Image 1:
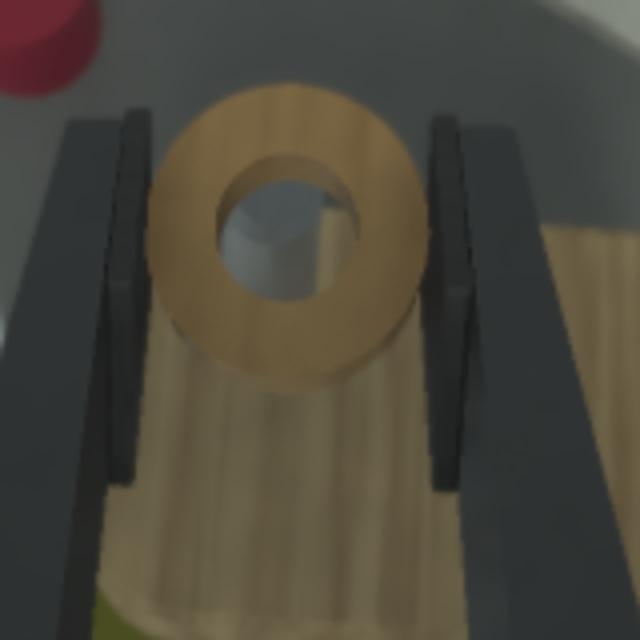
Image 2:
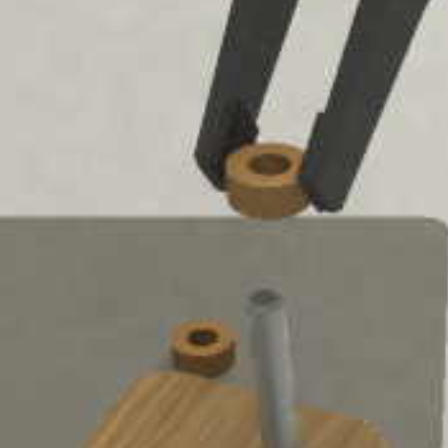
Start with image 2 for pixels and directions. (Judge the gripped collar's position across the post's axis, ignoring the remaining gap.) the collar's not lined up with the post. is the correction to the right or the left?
to the left

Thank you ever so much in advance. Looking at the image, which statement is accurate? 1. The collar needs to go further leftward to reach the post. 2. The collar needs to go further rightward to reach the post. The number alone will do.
1

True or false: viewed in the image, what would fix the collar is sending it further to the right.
False

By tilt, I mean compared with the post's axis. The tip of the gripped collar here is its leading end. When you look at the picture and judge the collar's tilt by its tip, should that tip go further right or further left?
The tip should go further right.

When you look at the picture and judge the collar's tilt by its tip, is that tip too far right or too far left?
The tip is too far left.

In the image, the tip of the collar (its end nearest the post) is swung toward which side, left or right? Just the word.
left

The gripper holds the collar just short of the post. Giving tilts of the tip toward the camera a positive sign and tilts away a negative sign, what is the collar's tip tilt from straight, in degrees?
+5°

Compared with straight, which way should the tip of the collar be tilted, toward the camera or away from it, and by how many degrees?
Away from the camera, 5°

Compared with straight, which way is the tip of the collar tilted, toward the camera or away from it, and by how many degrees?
Toward the camera, 5°

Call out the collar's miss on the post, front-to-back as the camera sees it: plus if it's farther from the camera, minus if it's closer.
+10 mm

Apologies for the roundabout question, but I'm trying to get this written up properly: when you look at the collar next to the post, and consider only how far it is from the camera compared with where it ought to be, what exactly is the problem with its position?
It's too far from the camera

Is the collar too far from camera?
Yes
